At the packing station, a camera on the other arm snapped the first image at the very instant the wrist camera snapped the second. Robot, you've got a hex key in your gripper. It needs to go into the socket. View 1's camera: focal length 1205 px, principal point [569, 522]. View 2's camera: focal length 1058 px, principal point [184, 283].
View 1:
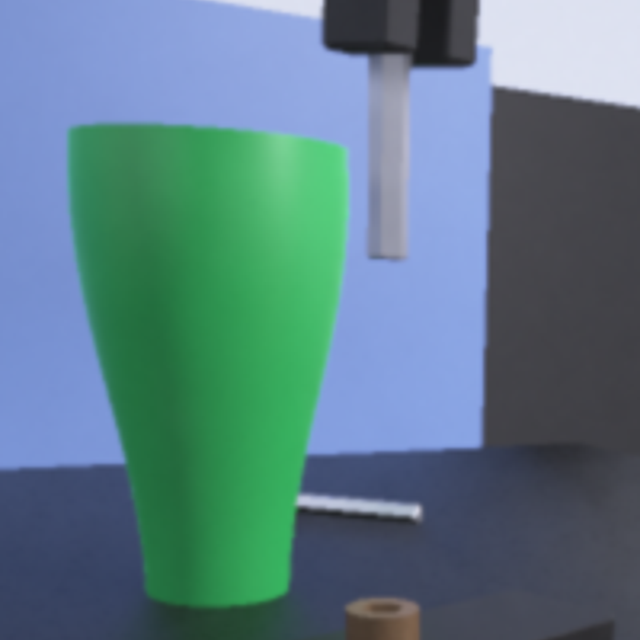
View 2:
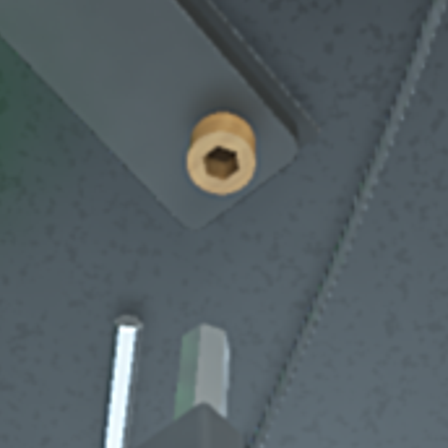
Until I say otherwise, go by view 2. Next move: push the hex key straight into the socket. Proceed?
Yes. It's lined up and straight, so slide it straight in.
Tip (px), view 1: [387, 259]
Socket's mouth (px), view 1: [382, 607]
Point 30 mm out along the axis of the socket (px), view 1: [384, 463]
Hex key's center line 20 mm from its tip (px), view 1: [388, 153]
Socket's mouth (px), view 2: [221, 163]
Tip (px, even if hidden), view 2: [206, 341]
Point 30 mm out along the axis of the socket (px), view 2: [216, 227]
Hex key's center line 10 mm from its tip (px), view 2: [203, 377]
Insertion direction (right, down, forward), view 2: [0.06, -0.52, 0.85]
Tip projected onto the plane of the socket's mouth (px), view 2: [220, 162]
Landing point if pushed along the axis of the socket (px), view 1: [383, 607]
